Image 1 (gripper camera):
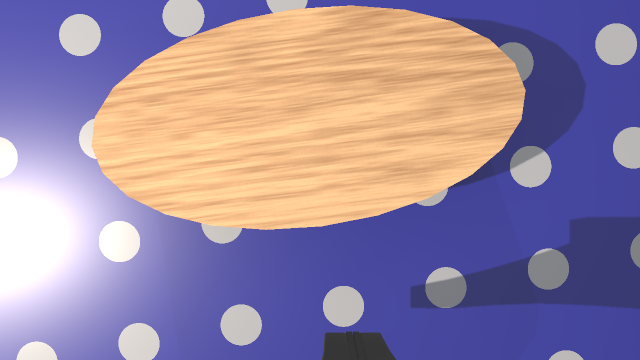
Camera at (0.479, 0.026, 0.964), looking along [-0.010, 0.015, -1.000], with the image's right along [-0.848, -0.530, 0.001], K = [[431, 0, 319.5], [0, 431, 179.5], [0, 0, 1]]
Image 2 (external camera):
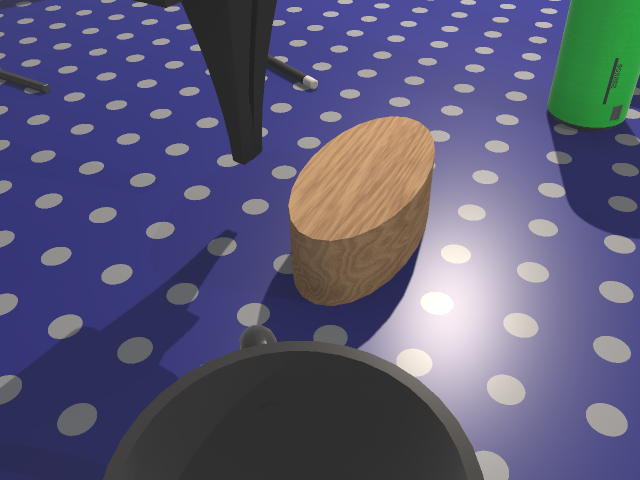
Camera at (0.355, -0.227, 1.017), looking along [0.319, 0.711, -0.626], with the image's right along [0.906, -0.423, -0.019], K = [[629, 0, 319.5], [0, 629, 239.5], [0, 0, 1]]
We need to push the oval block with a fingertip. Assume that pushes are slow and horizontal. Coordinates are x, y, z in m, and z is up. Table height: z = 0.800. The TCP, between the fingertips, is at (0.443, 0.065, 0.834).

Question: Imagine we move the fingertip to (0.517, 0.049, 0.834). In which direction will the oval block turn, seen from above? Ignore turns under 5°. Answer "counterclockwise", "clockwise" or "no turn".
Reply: clockwise
